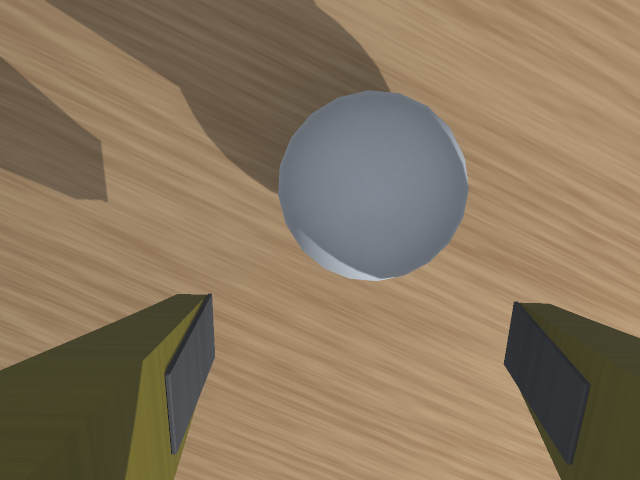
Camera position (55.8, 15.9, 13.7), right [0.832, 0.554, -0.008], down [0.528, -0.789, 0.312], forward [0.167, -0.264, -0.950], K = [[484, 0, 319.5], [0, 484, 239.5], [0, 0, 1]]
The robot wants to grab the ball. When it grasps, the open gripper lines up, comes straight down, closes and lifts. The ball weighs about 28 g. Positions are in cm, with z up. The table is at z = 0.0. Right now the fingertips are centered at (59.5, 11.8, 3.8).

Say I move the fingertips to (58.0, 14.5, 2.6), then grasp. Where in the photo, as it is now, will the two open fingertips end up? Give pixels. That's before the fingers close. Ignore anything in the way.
(221, 183) and (513, 191)

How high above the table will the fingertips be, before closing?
2.6 cm

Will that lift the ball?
Yes

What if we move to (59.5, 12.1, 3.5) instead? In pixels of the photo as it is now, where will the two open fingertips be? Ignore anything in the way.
(221, 311) and (511, 319)

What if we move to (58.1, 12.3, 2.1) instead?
(189, 252) and (455, 259)

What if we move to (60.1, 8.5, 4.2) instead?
(164, 445) and (444, 452)

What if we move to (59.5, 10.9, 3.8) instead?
(194, 354) and (483, 361)

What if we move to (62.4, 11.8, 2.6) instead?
(318, 360) and (577, 366)

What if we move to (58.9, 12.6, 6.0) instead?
(179, 336) and (555, 346)
